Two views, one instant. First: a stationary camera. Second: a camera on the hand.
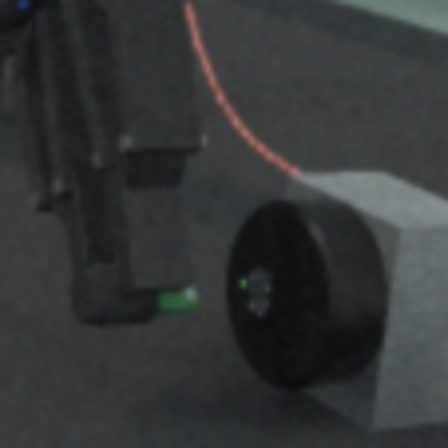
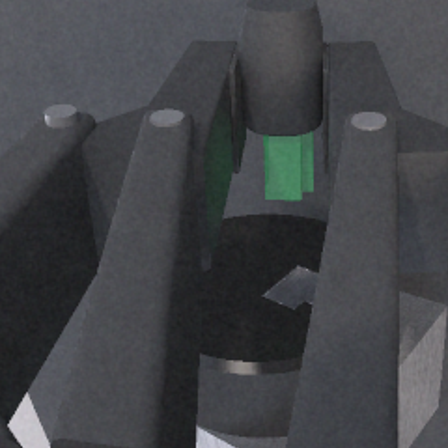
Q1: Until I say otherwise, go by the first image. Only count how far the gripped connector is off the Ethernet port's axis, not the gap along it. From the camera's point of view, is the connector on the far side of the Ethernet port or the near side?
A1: The near side
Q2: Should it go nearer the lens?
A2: No
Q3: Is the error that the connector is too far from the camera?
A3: No
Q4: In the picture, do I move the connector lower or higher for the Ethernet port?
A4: Move it lower in the picture.
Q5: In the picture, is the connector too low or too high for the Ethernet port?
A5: It's too high in the picture.
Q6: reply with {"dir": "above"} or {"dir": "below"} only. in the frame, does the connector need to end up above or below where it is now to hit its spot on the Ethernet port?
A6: {"dir": "below"}
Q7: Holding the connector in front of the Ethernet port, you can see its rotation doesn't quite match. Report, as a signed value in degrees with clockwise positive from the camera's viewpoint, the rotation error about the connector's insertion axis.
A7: -33.0 degrees
